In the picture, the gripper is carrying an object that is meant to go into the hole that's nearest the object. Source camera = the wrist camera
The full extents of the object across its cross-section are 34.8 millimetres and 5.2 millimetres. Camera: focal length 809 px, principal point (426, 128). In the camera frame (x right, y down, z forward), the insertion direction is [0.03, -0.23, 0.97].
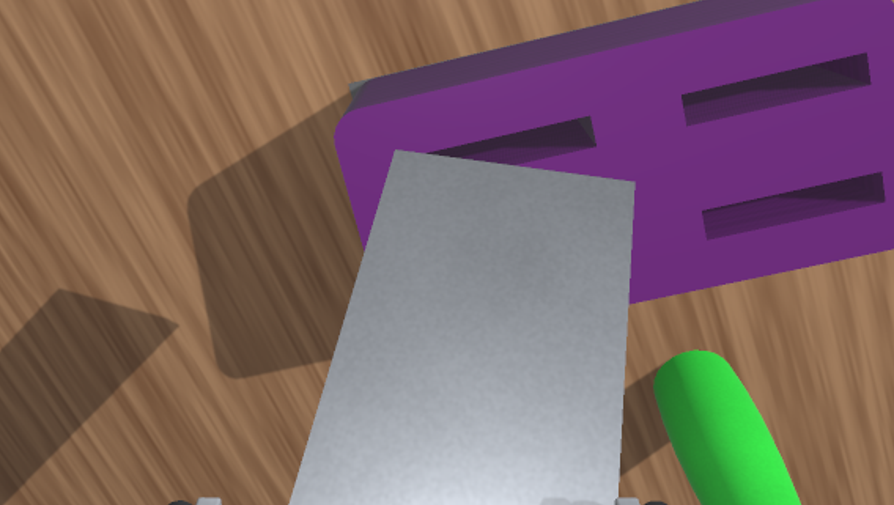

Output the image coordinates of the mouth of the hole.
(505, 151)

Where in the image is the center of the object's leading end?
(511, 175)

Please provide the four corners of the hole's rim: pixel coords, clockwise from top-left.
(414, 155), (590, 115), (596, 146), (421, 186)

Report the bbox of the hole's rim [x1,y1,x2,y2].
[414, 115, 596, 186]

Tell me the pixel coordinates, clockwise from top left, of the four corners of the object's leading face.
(395, 148), (635, 180), (629, 202), (397, 170)

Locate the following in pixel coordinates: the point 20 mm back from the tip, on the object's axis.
(490, 295)

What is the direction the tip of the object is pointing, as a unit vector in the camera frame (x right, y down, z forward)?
[0.20, -0.75, 0.63]

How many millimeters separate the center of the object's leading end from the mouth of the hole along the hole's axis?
43.6 mm

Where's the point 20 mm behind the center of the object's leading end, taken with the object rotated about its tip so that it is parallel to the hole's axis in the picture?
(523, 221)

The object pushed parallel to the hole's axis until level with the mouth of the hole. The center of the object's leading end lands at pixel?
(495, 113)

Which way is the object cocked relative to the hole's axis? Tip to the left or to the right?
right

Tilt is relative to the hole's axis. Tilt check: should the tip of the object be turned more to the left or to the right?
left

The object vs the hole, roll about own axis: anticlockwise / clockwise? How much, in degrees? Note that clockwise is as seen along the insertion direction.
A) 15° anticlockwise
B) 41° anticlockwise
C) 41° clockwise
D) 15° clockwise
D

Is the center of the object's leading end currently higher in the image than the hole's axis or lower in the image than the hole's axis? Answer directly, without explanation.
higher

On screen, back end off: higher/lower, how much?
Lower, 36°
